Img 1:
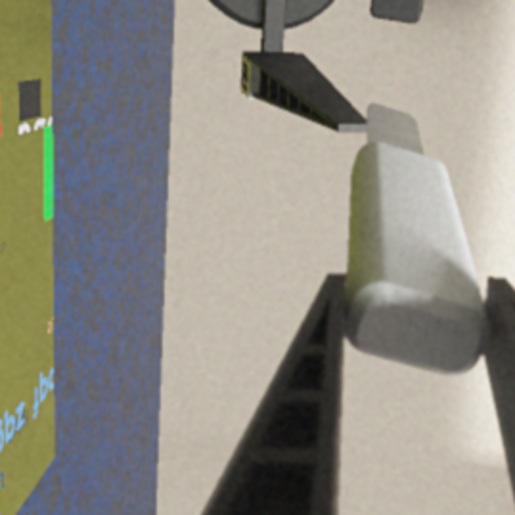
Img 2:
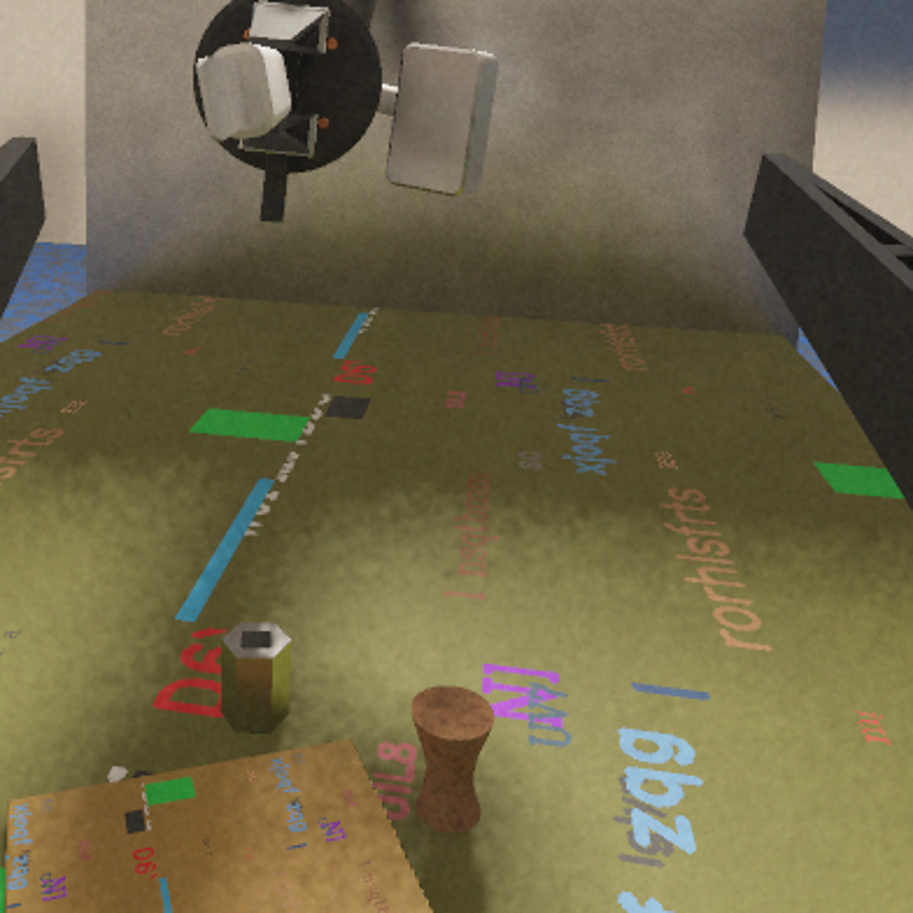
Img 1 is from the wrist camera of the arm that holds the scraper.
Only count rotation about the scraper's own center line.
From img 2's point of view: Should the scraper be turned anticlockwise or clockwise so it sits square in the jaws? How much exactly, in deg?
16° clockwise
